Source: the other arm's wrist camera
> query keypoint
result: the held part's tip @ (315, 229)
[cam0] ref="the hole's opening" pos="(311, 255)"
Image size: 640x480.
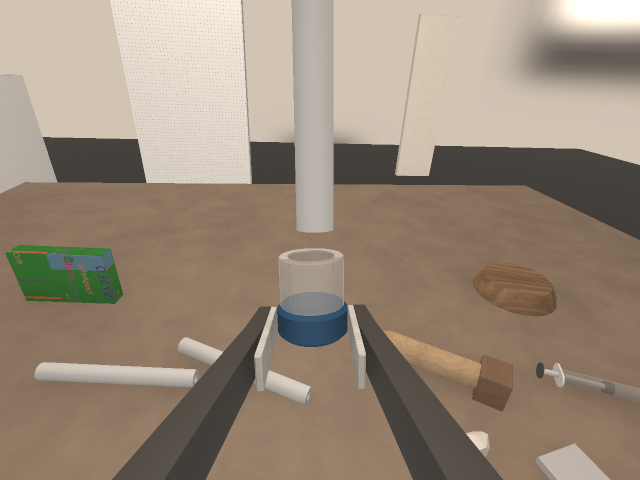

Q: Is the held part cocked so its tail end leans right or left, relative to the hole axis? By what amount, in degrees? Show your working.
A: Leading end at (315, 229)
50 mm back along its center line: (313, 92)
If it were straight, that would be at (311, 92)
The difference has a component of 1.8 px right
At about 2.77 px/mm, that's 1.8 / 2.77 = 0.6 mm
Its tail end leans asin(0.6 / 50) = 1° that way, so its leading end points left
=> right, 1°
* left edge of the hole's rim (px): (288, 255)
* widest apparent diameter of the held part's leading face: 37 px
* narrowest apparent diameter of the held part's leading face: 6 px
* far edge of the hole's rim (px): (311, 250)
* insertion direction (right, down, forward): [0.02, 0.98, 0.20]
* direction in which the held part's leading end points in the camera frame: [0.01, 0.98, 0.19]
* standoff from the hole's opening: 10.2 mm
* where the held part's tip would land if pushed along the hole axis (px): (315, 254)
